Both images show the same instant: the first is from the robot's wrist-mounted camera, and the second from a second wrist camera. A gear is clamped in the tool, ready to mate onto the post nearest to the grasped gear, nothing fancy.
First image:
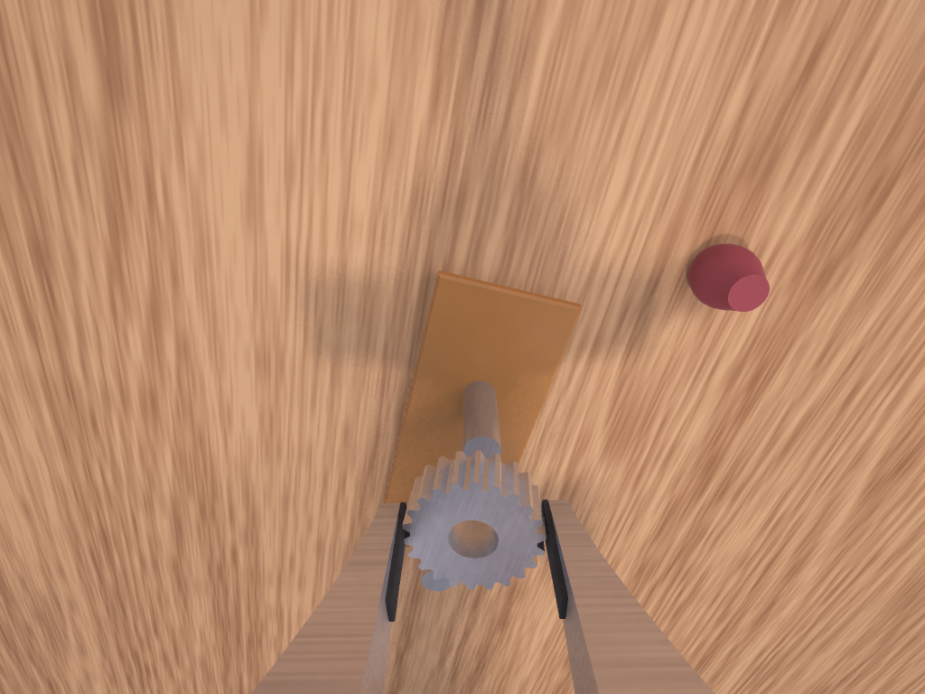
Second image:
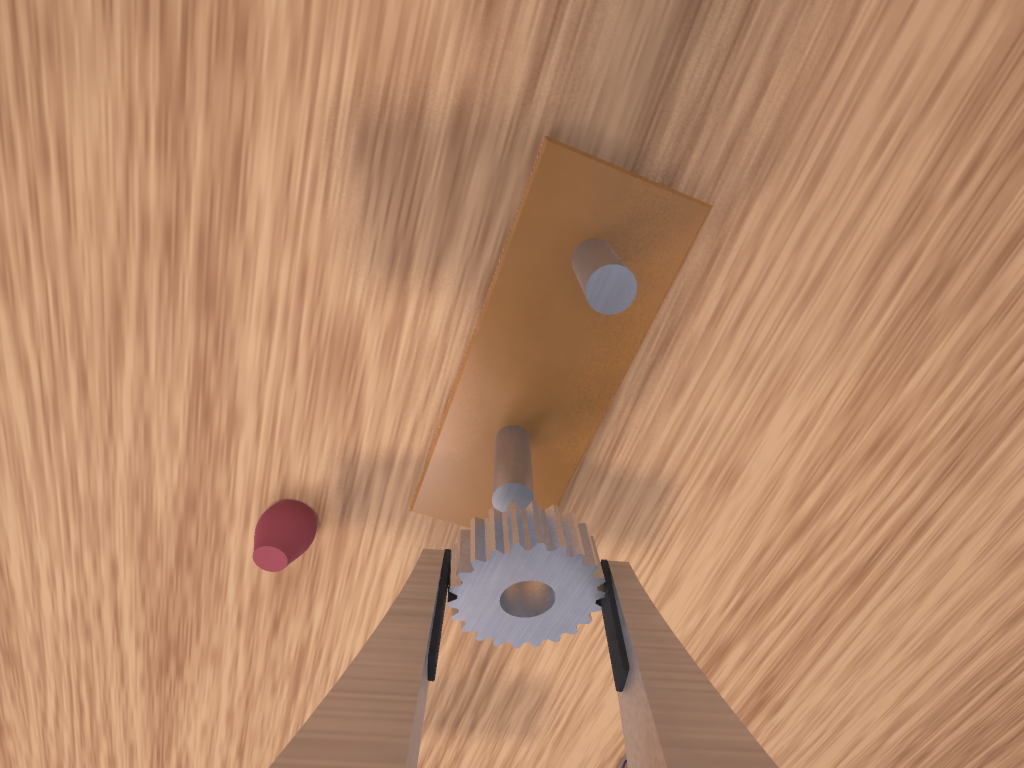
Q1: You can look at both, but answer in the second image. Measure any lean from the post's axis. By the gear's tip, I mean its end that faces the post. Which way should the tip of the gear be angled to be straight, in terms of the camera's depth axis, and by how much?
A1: Away from the camera, 4°
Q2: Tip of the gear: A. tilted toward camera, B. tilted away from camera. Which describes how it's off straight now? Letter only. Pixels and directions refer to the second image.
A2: A
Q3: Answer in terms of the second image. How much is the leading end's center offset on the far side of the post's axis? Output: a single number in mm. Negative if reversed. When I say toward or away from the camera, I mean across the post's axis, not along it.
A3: 0.3
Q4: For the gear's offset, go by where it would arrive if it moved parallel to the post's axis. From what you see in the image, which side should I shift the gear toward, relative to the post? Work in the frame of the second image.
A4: The left
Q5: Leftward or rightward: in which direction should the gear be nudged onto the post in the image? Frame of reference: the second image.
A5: Leftward
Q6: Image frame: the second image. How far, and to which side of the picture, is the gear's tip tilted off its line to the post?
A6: 4° to the left
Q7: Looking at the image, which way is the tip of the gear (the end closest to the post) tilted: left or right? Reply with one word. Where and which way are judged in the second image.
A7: left
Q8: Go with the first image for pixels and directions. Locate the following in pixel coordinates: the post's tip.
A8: (482, 451)
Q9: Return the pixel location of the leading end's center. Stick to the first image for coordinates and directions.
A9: (475, 504)
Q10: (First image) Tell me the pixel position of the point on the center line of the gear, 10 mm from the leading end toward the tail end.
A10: (473, 532)
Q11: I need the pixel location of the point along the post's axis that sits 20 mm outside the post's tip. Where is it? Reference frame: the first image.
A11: (484, 500)
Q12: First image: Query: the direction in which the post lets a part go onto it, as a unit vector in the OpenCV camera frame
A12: [0.00, -0.47, 0.88]
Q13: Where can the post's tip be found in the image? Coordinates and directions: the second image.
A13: (513, 500)
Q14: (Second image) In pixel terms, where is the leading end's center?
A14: (522, 556)
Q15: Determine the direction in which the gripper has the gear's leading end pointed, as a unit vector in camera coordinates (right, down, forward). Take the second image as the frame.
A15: [-0.07, -0.50, 0.86]
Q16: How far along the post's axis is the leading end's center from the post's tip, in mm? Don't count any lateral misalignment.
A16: 21.2 mm
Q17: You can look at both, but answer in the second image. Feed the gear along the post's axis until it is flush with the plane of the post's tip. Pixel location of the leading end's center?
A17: (521, 500)
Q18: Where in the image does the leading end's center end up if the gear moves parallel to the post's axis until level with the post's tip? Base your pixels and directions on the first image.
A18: (474, 451)
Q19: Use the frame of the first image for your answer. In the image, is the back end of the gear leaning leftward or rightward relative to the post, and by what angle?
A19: Leftward, 4°
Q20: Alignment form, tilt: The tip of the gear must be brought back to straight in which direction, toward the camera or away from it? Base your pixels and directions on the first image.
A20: The tip must be brought back 4° toward the camera.
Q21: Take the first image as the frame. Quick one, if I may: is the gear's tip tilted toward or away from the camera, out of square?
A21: Away
